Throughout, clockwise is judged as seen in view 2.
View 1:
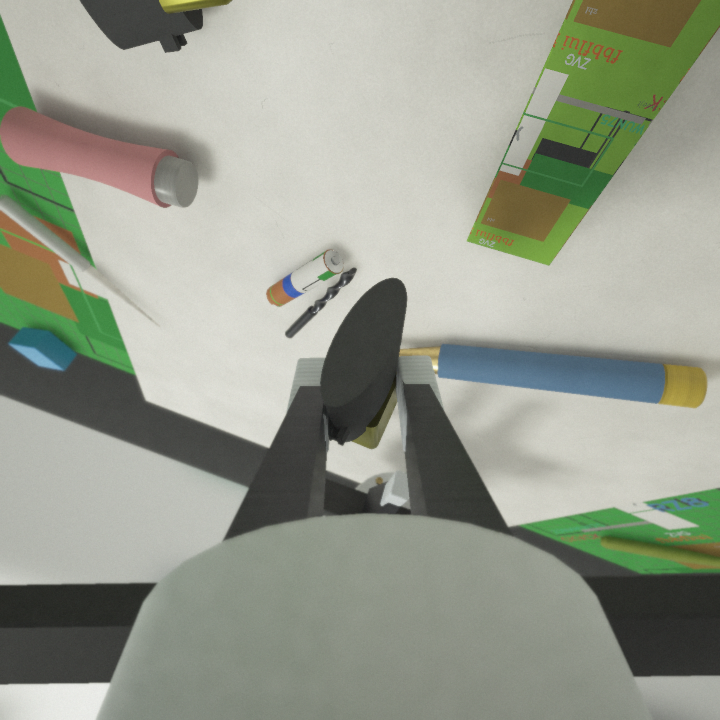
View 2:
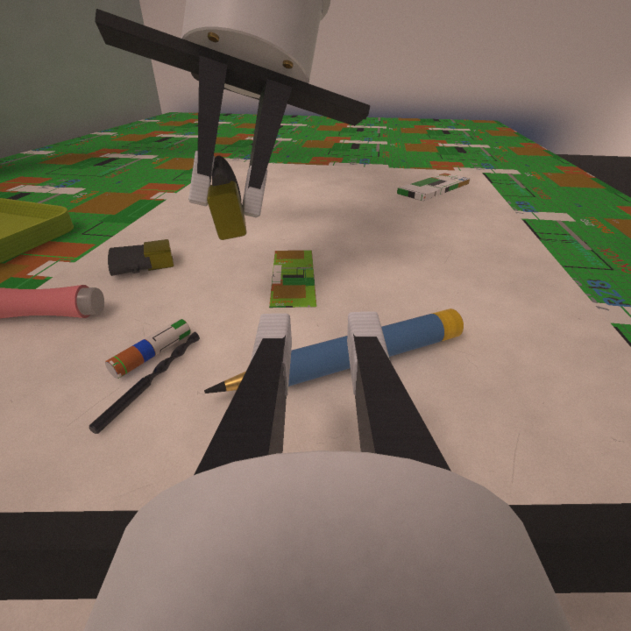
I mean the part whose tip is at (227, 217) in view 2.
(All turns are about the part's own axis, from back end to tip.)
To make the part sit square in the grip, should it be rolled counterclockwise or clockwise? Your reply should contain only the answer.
clockwise
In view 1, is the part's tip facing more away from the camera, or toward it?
away
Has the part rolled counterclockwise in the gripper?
yes
